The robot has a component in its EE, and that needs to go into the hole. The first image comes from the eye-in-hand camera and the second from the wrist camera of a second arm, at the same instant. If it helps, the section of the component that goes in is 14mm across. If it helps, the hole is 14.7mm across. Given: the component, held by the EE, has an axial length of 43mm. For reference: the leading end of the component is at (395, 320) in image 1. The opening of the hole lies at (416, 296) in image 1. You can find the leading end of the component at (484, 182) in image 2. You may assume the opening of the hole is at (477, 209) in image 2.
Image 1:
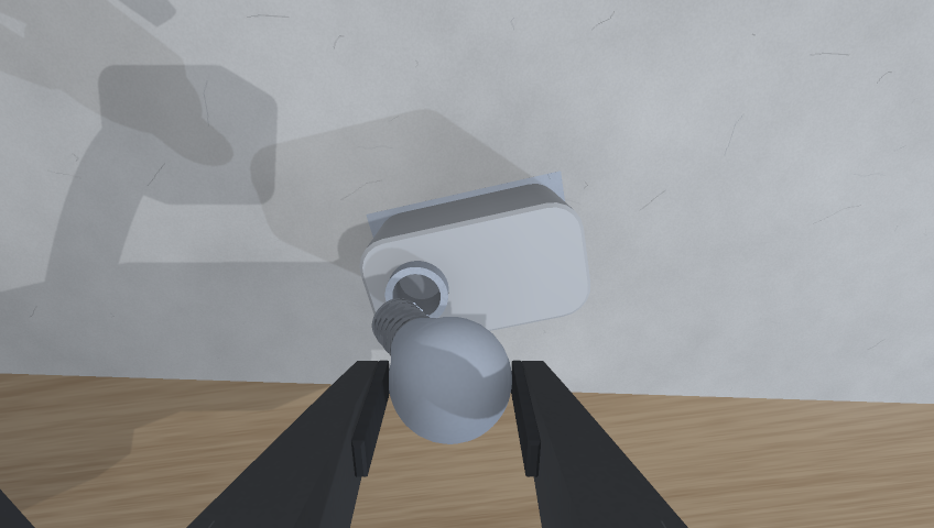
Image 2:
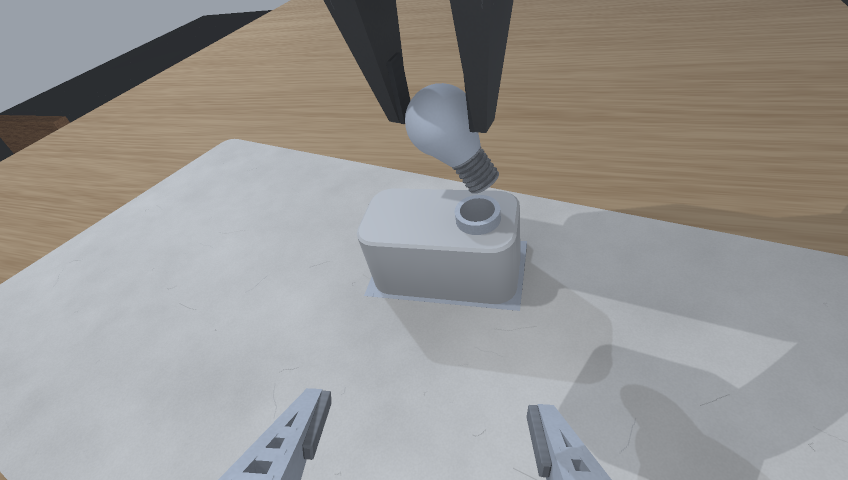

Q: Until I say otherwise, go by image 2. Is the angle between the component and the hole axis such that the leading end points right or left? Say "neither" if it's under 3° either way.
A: Right

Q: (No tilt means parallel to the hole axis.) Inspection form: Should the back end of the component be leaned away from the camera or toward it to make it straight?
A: The back end should be leaned 15° toward the camera.

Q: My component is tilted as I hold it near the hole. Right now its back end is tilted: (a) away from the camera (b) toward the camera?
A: a

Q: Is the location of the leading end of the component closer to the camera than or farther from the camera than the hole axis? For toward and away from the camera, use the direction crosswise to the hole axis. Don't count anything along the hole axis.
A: Closer

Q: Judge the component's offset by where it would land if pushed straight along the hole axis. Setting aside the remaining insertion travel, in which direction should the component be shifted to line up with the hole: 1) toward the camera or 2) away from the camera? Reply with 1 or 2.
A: 2
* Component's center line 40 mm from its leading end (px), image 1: (475, 404)
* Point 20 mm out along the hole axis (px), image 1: (408, 328)
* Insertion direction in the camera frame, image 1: [0.00, -0.36, 0.93]
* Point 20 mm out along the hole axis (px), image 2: (473, 171)
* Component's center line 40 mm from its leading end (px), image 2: (424, 98)
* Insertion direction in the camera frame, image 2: [0.17, 0.69, 0.70]
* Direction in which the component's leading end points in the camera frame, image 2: [0.60, 0.71, 0.37]
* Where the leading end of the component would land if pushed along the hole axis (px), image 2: (487, 210)
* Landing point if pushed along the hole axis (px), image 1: (402, 297)
